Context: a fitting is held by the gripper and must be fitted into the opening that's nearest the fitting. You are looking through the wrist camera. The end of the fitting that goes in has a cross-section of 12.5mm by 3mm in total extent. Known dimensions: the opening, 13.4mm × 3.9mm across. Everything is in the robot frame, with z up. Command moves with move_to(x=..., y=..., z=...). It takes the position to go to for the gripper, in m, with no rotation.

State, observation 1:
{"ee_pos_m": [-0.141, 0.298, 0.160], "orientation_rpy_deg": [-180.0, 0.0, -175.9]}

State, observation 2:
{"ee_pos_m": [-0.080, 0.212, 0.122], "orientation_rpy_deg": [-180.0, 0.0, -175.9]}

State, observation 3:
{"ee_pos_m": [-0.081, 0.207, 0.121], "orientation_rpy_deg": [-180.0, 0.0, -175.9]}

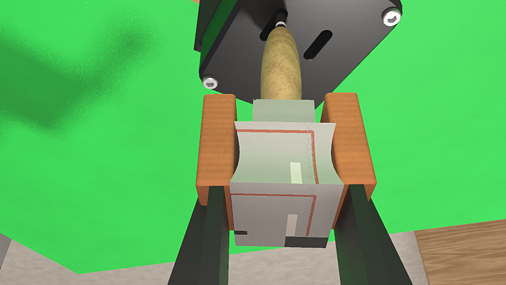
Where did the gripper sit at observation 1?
[-0.141, 0.298, 0.160]

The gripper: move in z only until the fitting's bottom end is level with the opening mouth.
move_to(x=-0.081, y=0.207, z=0.121)
